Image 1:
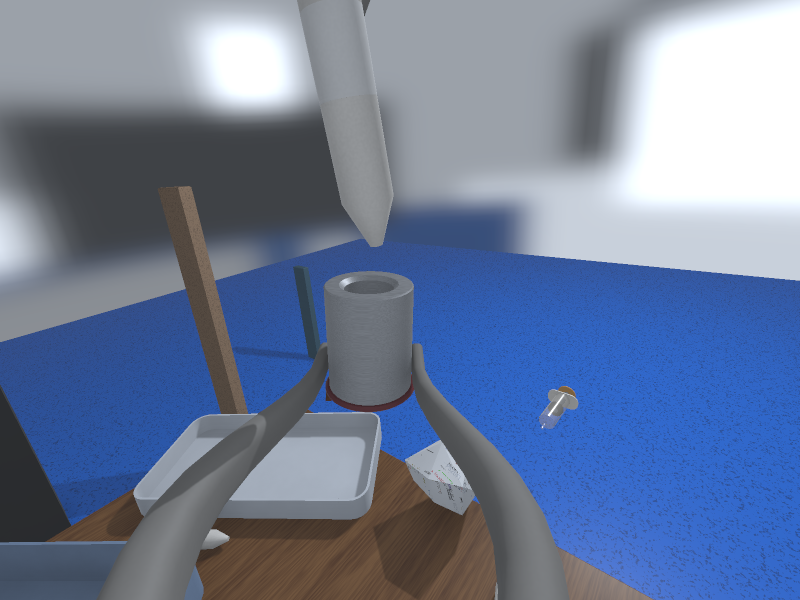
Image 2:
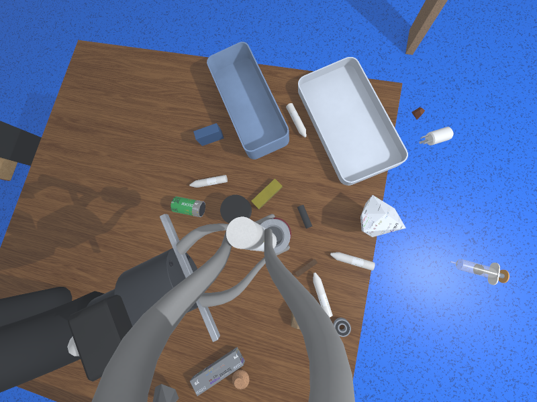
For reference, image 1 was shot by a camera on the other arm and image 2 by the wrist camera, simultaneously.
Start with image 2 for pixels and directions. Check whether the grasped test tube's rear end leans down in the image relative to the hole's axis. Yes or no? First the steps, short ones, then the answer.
Tip at (269, 242)
50 mm back along its center line: (255, 237)
If it were straight, that would be at (263, 249)
The difference has a component of 12.3 px up in the image
At about 1.68 px/mm, that's 12.3 / 1.68 = 7.3 mm
Its rear end leans asin(7.3 / 50) = 8° that way, so its tip points down in the image
So: No
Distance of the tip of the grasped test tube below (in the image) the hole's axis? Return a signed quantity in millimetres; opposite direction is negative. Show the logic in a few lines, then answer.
Tip at (269, 242), hole at (272, 236)
Gap along the axis ≈ 13.8 mm
Pushed straight in, it lands at (270, 240)
Its miss has a component of 4.6 px down in the image
Scale that way ≈ 1.18 px/mm
Offset = 4.6 / 1.18 = 3.9 mm
So: 3.9
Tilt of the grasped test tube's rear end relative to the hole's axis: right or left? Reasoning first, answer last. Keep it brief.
Tip at (269, 242)
50 mm back along its center line: (255, 237)
If it were straight, that would be at (263, 249)
The difference has a component of 8.5 px left
At about 1.65 px/mm, that's 8.5 / 1.65 = 5.2 mm
Its rear end leans asin(5.2 / 50) = 6° that way, so its tip points right
So: Left
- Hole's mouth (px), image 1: (369, 283)
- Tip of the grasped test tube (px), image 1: (376, 245)
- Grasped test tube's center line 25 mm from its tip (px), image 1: (360, 160)
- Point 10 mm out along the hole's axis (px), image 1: (368, 254)
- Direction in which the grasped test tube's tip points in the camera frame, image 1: [0.17, 0.91, 0.37]
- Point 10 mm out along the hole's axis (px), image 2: (272, 237)
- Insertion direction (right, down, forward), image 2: [0.08, 0.09, 0.99]
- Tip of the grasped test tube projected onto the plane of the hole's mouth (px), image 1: (376, 287)
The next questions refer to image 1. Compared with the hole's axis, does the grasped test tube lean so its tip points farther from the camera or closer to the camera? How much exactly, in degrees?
1° farther
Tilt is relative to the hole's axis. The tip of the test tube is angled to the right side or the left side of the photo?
It is angled to the right side.
